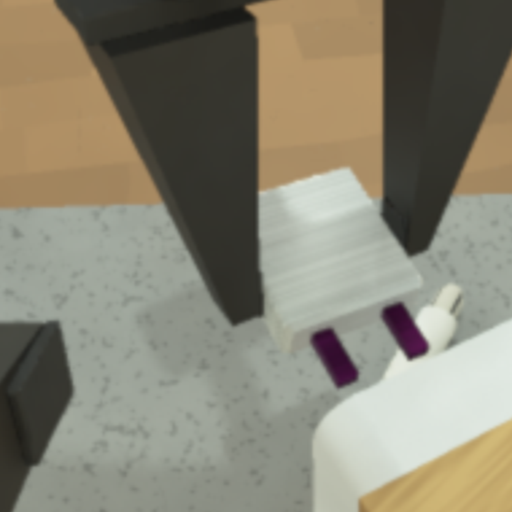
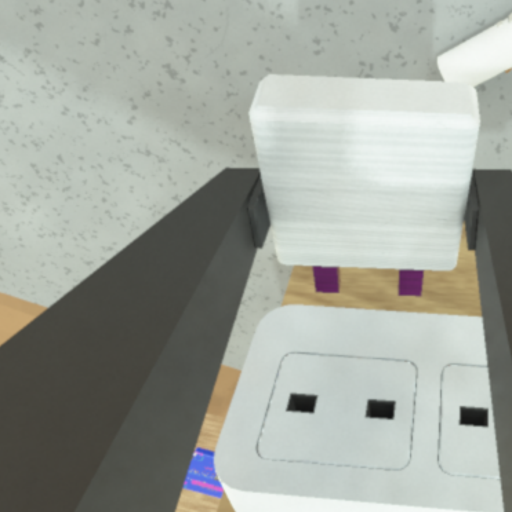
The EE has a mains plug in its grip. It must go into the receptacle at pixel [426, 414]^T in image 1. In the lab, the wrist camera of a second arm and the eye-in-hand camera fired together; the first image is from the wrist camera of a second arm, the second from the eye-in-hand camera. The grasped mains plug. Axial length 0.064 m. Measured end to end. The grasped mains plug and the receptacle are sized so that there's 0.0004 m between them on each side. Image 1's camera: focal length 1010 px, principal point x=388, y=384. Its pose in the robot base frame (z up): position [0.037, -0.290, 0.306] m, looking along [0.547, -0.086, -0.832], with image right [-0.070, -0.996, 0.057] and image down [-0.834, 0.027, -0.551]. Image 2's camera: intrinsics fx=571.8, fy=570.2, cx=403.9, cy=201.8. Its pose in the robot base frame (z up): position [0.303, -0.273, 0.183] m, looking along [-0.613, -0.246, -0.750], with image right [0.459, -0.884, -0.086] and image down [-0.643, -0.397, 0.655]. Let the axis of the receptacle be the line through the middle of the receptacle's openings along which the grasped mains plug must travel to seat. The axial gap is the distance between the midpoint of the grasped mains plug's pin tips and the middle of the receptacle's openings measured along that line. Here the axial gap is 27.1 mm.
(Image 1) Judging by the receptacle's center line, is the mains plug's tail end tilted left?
no

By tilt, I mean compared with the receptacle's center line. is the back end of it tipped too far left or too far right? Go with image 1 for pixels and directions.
right

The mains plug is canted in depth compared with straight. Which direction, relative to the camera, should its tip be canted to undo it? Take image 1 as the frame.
Toward the camera

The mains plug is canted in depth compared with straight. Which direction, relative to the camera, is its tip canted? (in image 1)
Away from the camera

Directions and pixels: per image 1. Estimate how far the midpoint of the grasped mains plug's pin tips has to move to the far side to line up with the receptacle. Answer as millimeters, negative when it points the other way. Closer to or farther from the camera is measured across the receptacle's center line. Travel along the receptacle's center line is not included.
-20.5

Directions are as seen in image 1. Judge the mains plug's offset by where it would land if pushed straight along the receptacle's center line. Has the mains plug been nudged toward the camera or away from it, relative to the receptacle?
Away from it

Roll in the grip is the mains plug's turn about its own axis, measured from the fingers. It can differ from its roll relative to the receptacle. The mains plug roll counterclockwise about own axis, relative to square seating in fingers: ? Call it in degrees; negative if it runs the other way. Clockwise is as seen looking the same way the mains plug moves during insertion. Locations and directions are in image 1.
0

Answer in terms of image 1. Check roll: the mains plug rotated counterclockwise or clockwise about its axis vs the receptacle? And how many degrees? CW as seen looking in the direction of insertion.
4° counterclockwise
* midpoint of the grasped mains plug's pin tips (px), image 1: x=385, y=368
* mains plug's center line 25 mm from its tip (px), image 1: x=342, y=298
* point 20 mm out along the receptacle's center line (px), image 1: x=382, y=354
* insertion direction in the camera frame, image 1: [0.52, 0.73, -0.44]
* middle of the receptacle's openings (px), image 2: x=341, y=406
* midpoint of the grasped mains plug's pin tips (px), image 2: x=369, y=289
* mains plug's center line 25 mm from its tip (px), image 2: x=368, y=228
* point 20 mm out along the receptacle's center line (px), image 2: x=335, y=365
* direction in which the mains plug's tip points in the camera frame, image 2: [-0.04, 0.69, 0.72]
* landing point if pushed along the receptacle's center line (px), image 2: x=372, y=348
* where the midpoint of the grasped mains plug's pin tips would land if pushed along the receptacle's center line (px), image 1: x=440, y=444

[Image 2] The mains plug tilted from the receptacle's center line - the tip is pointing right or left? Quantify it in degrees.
2° left

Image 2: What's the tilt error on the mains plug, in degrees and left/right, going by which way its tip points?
2° left
